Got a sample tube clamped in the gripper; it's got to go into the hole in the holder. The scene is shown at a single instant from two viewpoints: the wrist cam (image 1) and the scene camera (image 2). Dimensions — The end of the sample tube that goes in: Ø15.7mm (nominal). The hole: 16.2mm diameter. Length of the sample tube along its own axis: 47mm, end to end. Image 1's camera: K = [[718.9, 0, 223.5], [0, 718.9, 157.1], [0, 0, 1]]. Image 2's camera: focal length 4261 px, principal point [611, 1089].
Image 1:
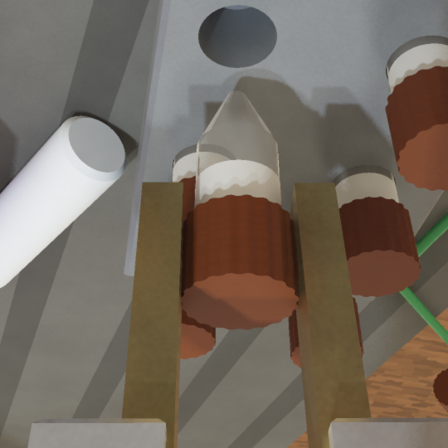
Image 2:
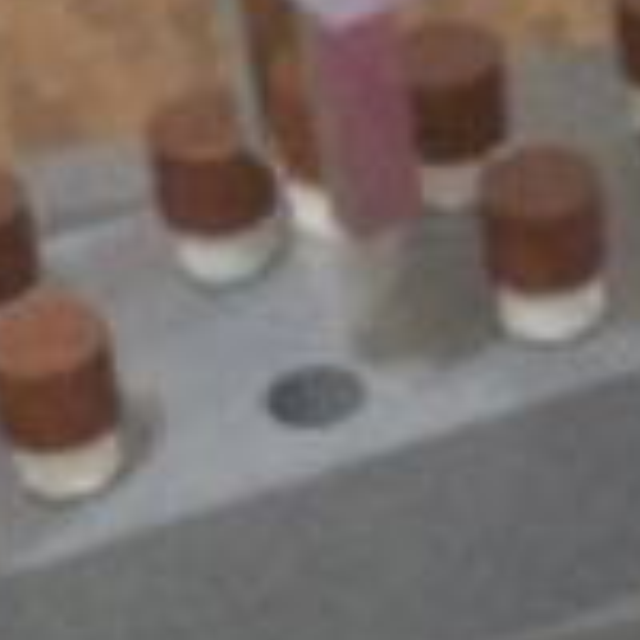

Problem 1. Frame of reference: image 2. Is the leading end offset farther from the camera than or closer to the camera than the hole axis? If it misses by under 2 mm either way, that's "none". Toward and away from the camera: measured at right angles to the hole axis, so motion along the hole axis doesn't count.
farther
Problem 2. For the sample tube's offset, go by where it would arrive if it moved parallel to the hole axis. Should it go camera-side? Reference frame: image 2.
Yes.
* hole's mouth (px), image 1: [237, 37]
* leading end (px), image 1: [236, 97]
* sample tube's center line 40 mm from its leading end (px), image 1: [238, 266]
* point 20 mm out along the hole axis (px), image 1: [238, 105]
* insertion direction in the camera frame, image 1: [0.01, -0.74, 0.67]
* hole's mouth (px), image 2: [315, 396]
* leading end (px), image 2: [357, 331]
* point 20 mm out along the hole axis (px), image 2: [299, 292]
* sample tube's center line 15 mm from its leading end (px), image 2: [349, 249]
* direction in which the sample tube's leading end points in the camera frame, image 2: [0.03, 0.71, 0.71]
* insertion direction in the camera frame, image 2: [0.07, 0.68, 0.73]
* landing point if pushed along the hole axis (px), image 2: [363, 375]
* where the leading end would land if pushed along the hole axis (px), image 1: [236, 70]
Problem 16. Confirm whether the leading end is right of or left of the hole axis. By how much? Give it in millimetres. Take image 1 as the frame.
left, 0.3 mm
